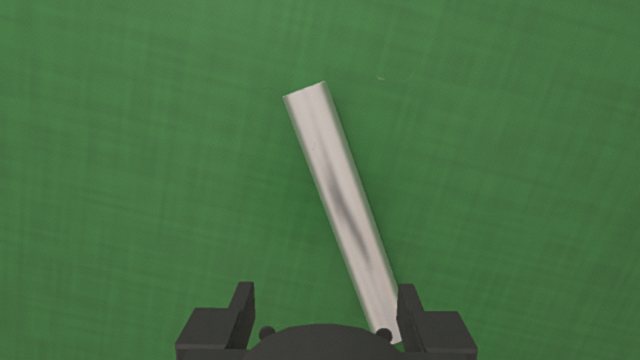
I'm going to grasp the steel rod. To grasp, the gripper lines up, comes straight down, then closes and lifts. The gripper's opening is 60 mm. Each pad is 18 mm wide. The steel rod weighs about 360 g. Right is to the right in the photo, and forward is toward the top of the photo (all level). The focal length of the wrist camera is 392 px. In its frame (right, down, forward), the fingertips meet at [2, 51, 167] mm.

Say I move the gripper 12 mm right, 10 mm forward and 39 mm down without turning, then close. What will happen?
It's held firmly, and lifts cleanly.

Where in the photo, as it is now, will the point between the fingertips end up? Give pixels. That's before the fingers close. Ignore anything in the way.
[349, 239]
